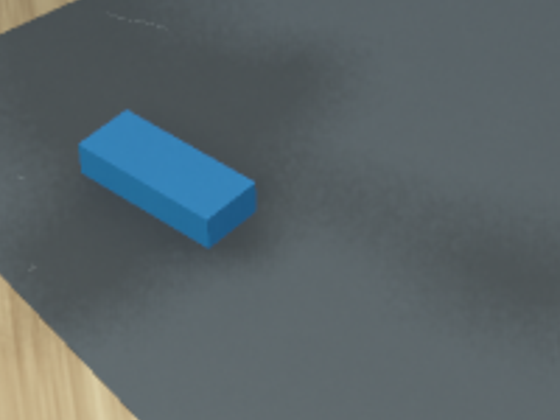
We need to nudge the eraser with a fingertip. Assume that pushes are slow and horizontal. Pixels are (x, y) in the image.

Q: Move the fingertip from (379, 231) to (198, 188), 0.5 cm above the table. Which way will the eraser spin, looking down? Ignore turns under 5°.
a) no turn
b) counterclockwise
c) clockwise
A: a
